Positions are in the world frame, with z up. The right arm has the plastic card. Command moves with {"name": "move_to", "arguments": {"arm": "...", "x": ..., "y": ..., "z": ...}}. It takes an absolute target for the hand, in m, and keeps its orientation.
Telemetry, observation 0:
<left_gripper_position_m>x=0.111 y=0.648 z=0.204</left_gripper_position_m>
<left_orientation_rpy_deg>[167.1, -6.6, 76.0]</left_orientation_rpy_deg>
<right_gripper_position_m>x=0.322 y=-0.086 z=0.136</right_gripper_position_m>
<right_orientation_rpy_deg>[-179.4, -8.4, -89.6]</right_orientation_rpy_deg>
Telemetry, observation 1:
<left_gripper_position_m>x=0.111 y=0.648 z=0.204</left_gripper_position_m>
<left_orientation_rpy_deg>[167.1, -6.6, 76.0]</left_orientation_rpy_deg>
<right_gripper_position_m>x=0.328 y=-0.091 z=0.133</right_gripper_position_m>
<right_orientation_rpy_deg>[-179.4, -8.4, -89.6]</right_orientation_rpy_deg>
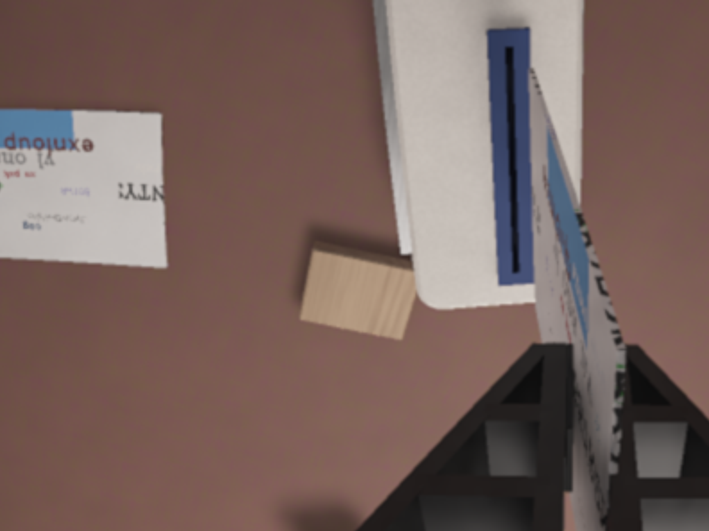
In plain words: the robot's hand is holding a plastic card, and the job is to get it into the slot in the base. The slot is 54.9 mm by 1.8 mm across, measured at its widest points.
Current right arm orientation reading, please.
[-179.4, -8.4, -89.6]
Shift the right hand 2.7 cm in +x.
{"name": "move_to", "arguments": {"arm": "right", "x": 0.355, "y": -0.091, "z": 0.133}}
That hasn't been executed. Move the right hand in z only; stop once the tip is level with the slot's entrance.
{"name": "move_to", "arguments": {"arm": "right", "x": 0.328, "y": -0.091, "z": 0.120}}
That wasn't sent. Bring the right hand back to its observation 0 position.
{"name": "move_to", "arguments": {"arm": "right", "x": 0.322, "y": -0.086, "z": 0.136}}
